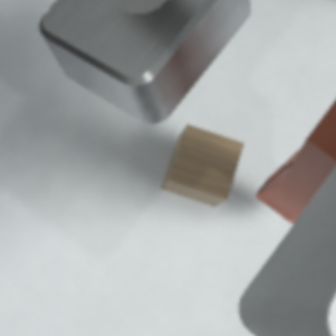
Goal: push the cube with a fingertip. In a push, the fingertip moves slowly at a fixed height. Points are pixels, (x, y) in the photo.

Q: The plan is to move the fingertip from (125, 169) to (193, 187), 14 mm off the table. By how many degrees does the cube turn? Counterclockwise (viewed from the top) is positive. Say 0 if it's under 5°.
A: 51
